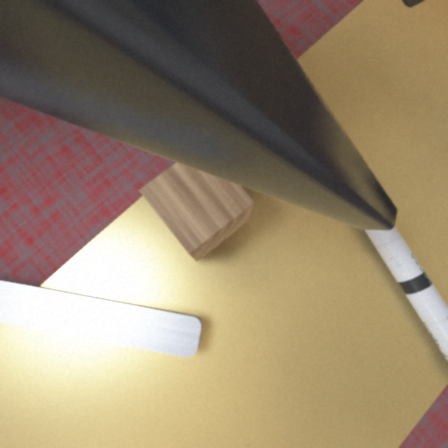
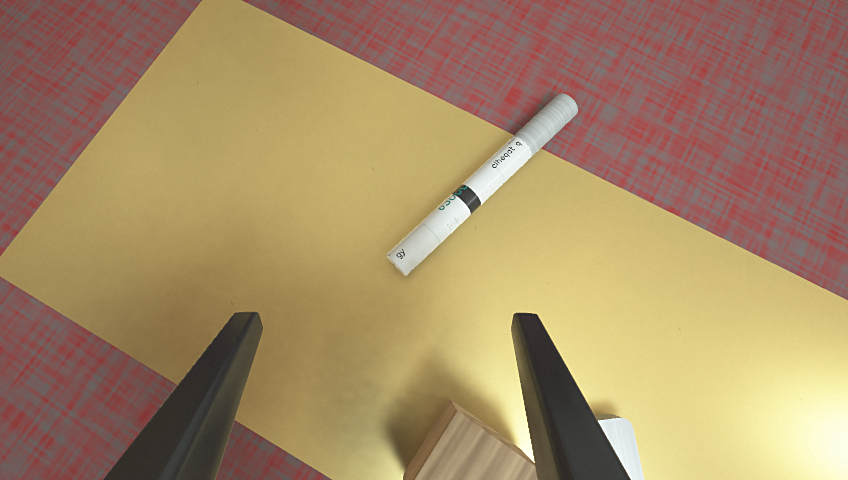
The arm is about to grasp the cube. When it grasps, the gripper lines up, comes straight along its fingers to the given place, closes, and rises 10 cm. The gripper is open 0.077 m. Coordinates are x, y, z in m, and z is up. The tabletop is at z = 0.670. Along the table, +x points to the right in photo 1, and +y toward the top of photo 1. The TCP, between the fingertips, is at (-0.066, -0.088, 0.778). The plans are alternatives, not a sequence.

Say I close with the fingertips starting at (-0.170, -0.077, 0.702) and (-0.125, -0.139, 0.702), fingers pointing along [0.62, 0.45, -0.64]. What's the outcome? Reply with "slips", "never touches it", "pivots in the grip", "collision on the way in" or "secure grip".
secure grip

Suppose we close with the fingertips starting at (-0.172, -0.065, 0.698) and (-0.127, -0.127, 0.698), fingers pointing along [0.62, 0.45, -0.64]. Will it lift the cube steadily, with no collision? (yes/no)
yes

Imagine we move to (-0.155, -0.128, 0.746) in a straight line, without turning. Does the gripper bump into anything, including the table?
No.

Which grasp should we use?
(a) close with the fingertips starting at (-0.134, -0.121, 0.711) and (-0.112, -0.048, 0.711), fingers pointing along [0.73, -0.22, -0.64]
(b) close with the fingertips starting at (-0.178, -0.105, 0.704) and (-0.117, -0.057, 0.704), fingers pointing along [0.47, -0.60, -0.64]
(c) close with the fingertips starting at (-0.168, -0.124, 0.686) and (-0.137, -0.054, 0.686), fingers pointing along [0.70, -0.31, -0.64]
(b)

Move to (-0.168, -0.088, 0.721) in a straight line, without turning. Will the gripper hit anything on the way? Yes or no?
No

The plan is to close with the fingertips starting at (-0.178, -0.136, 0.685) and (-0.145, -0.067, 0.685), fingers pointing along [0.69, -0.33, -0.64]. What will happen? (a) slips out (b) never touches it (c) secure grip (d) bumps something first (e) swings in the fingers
a

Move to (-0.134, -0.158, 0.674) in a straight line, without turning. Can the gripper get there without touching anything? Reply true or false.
false

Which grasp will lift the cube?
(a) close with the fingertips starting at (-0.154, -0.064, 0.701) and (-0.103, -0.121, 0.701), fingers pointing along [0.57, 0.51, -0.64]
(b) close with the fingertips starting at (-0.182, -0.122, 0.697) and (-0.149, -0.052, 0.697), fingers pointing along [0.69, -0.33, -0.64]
(a)

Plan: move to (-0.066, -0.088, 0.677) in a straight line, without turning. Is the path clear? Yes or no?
No

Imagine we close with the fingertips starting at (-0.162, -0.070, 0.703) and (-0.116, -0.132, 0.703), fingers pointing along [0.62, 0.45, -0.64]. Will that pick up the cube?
Yes.
